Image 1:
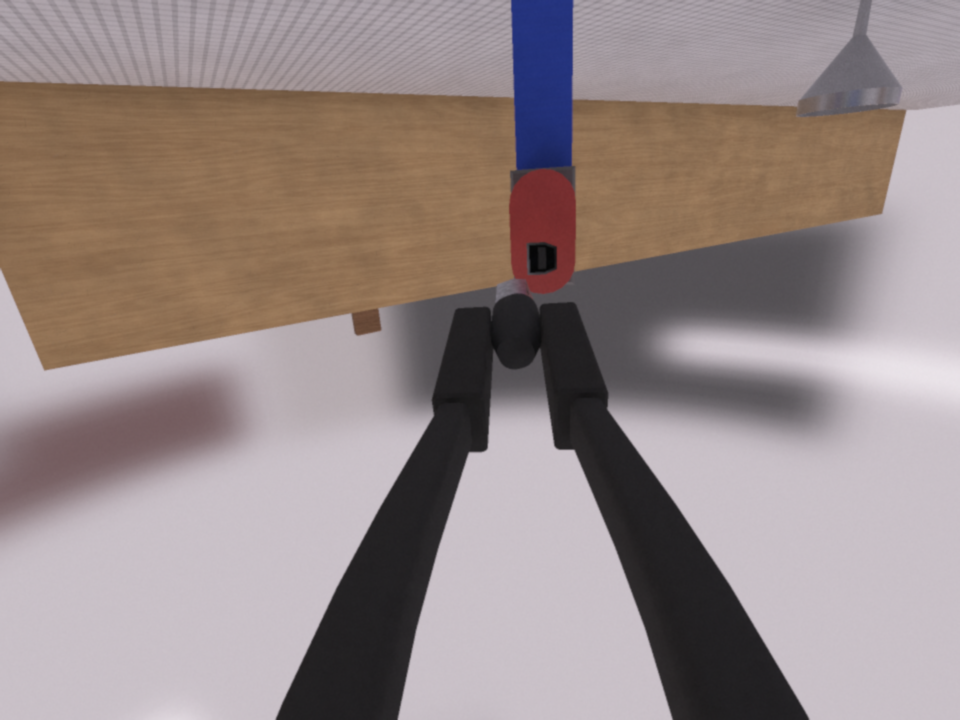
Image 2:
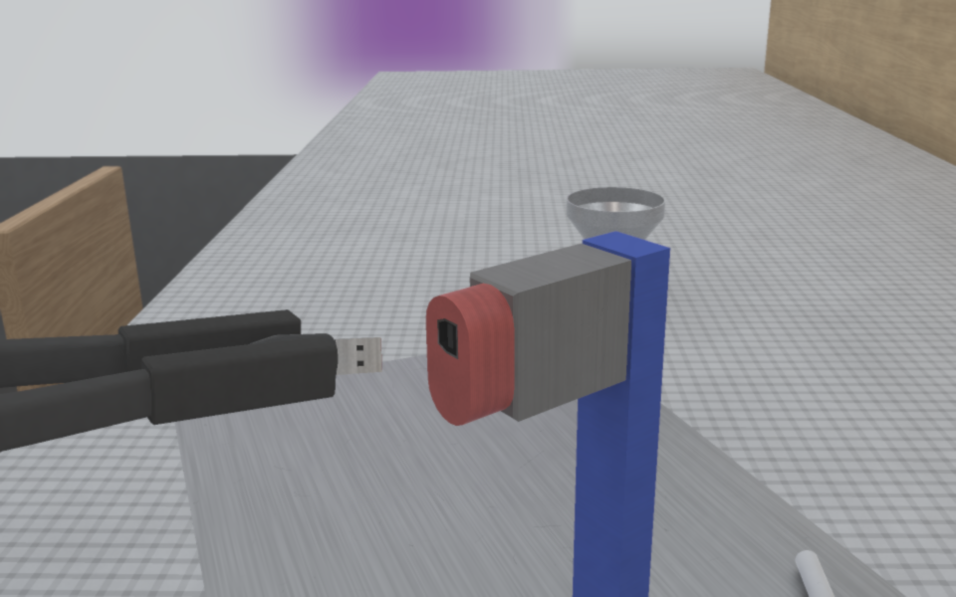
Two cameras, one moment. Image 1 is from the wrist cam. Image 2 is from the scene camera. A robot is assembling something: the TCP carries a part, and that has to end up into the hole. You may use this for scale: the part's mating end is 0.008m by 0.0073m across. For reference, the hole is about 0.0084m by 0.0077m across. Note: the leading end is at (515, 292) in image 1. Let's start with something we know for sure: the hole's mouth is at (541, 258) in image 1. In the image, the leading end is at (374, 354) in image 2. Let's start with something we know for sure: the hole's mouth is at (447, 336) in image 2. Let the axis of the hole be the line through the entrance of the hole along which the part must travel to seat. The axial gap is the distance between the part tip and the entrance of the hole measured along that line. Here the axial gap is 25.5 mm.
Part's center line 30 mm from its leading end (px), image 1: (515, 353)
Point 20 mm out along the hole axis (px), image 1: (540, 270)
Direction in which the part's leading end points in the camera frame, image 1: [0.06, -0.55, 0.83]
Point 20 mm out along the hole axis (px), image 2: (381, 357)
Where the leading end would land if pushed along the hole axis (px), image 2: (462, 327)
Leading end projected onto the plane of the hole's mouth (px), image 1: (521, 274)
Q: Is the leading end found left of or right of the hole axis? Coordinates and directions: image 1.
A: Left
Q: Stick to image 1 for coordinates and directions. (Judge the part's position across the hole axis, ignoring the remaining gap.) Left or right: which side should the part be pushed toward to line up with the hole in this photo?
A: right
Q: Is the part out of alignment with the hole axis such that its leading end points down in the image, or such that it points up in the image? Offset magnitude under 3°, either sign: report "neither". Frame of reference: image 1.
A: Up
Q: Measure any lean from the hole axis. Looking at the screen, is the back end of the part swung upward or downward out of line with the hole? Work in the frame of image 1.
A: downward
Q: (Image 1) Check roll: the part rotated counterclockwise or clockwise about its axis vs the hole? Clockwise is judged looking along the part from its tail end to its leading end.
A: Counterclockwise
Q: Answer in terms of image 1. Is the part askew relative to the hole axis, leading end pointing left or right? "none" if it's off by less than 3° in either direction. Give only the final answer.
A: Left
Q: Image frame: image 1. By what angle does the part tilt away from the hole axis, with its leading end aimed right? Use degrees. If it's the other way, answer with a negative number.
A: -4.1
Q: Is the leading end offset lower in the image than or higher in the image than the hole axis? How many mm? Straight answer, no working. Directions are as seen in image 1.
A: Lower, 5.0 mm
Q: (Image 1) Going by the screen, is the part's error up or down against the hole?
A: The error is down on the screen.
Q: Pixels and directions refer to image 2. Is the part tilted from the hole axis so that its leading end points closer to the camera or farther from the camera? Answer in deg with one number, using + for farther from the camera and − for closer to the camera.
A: 2.4
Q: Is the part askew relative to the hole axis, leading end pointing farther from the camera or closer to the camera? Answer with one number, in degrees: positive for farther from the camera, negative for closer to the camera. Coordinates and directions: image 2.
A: 2.4
